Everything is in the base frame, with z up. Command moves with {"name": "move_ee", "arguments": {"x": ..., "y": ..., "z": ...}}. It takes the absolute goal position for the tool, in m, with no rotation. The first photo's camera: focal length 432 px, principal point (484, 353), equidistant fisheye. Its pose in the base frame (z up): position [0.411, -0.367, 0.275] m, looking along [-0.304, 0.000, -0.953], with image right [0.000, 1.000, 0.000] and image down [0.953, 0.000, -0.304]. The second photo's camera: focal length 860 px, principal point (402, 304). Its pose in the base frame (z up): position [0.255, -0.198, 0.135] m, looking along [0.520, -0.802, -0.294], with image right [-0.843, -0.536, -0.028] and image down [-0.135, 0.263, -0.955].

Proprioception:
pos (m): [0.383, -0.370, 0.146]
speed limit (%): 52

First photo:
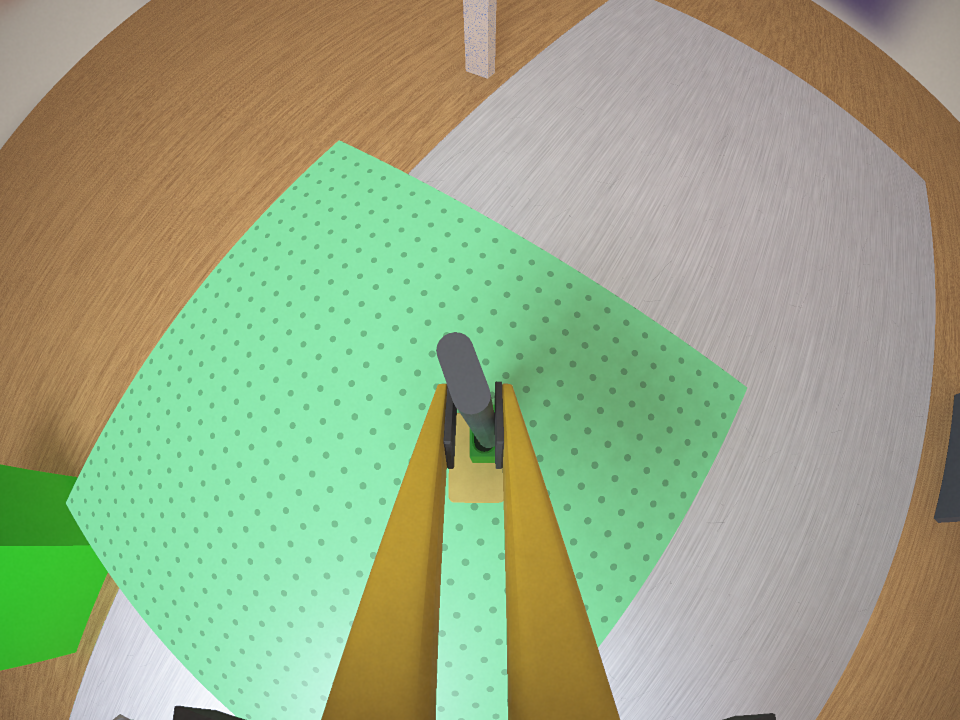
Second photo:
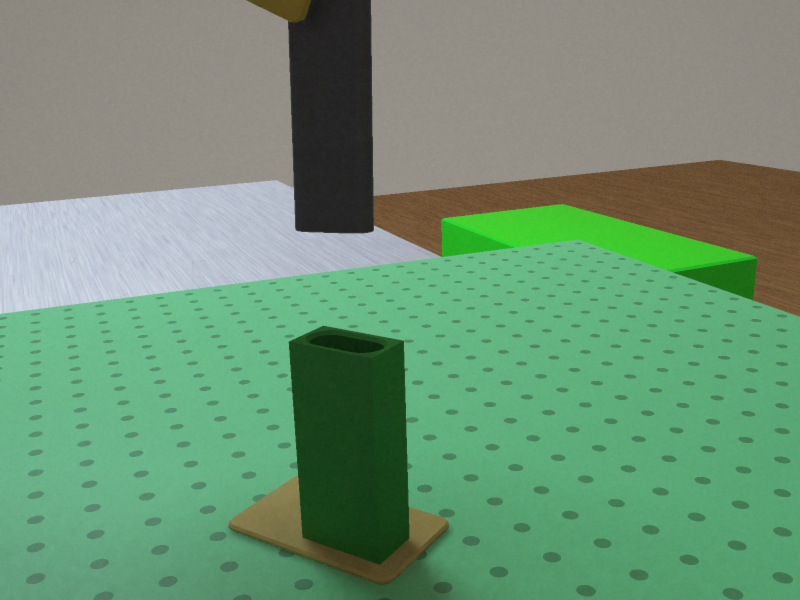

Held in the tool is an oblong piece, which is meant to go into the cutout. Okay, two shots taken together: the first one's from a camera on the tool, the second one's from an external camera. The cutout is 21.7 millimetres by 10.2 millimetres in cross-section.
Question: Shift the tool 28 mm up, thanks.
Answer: {"name": "move_ee", "arguments": {"x": 0.383, "y": -0.370, "z": 0.174}}

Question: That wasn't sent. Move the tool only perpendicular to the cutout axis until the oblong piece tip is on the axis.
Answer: {"name": "move_ee", "arguments": {"x": 0.381, "y": -0.370, "z": 0.146}}
